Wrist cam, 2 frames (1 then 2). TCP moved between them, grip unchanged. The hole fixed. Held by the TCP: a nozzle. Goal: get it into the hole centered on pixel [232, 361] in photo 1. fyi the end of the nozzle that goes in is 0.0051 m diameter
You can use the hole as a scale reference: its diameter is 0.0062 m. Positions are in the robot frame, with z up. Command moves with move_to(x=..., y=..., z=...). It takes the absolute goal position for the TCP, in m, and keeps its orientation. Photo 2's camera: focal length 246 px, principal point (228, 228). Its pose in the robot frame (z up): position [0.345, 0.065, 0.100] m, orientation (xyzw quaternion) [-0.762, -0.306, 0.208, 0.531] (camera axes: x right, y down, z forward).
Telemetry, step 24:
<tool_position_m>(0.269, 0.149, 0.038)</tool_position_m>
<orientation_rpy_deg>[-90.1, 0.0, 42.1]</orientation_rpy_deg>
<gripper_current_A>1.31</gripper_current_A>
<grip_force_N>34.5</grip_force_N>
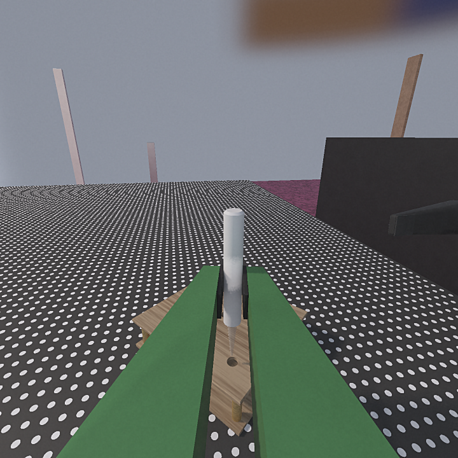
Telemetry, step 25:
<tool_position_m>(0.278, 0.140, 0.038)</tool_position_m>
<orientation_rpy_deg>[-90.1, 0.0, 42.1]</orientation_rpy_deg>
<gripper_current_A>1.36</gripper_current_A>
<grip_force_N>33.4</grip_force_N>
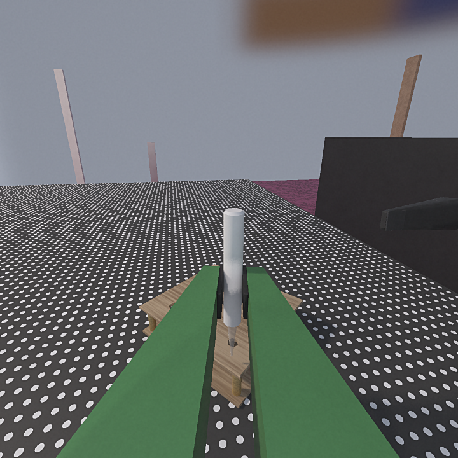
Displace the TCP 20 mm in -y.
move_to(x=0.278, y=0.120, z=0.038)
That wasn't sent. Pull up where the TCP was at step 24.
(0.269, 0.149, 0.038)
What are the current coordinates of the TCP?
(0.278, 0.140, 0.038)
